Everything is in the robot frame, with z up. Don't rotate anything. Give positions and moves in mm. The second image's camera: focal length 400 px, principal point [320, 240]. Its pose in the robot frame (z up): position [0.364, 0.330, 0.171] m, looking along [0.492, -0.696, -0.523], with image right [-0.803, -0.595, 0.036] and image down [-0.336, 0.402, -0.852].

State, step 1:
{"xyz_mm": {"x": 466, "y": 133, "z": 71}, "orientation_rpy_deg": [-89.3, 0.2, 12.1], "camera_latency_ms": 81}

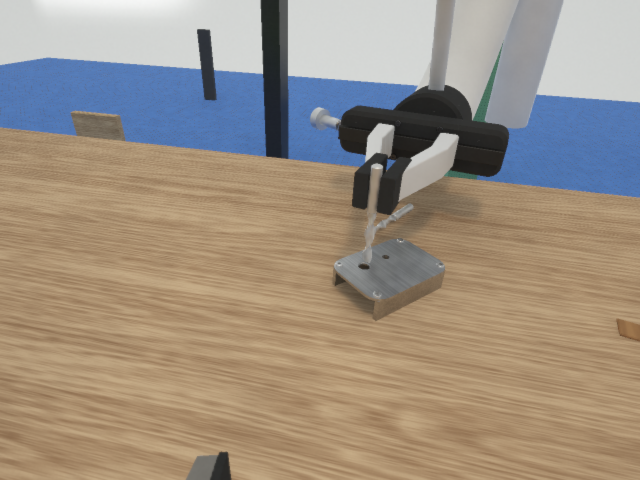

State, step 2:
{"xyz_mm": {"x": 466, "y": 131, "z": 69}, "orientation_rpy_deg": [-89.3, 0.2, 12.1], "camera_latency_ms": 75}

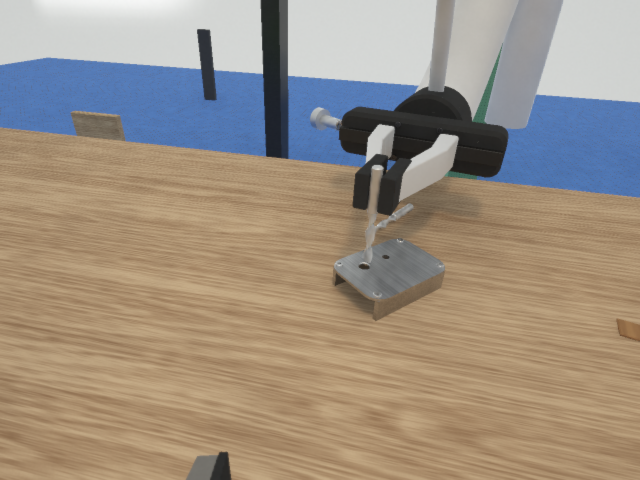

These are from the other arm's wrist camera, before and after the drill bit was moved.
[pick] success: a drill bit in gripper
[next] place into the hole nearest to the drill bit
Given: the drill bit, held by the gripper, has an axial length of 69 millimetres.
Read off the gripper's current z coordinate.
69

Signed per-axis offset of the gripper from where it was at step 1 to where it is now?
{"x": 0, "y": -2, "z": -2}
